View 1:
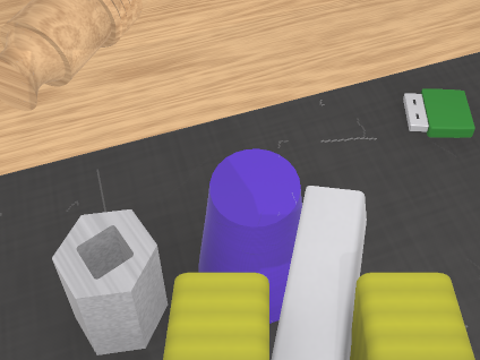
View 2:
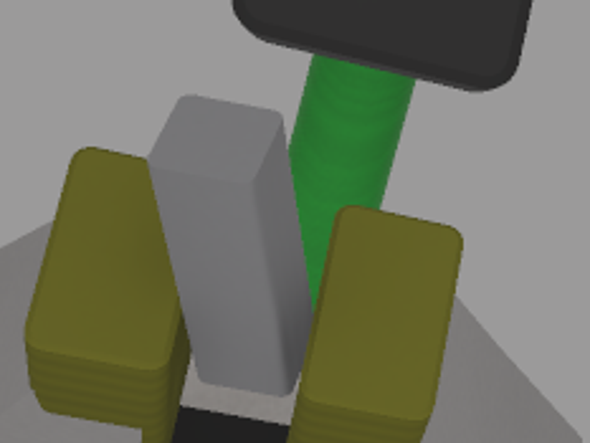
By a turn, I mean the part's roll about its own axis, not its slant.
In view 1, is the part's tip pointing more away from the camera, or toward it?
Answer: Away
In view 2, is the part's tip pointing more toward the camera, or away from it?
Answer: Toward
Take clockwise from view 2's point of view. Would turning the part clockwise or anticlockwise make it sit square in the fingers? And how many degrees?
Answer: Anticlockwise, 9°
